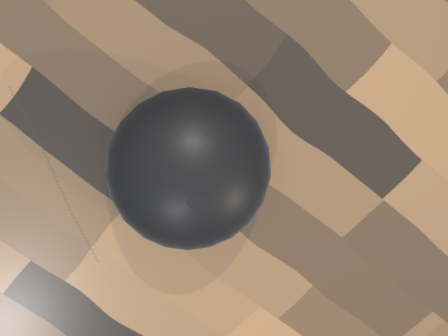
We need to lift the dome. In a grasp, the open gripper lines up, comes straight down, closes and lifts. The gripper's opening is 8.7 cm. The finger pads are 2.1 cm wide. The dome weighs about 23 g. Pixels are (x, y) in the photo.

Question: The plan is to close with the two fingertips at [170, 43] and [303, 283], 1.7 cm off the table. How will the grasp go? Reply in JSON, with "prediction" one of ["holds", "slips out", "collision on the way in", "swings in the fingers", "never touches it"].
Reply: {"prediction": "slips out"}
